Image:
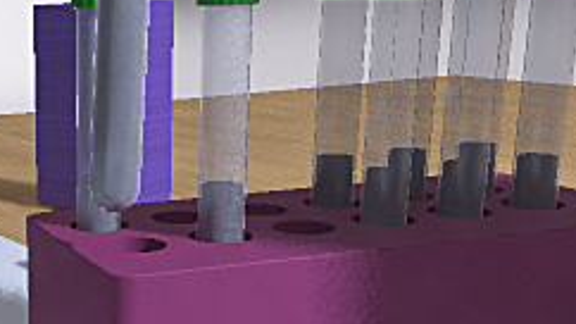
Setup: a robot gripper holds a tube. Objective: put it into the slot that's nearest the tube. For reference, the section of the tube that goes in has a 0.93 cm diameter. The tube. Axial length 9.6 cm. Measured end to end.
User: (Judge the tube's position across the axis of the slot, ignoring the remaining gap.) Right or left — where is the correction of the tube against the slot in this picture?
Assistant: Right
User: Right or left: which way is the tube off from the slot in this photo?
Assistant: It's off to the left.
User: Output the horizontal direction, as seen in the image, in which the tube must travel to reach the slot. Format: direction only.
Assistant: right
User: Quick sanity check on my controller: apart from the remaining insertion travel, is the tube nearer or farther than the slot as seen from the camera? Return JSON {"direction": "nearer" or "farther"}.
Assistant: {"direction": "nearer"}
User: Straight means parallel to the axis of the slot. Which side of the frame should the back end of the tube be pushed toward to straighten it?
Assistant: Left
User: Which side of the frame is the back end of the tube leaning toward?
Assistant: Right
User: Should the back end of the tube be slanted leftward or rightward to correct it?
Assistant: It should be slanted leftward.
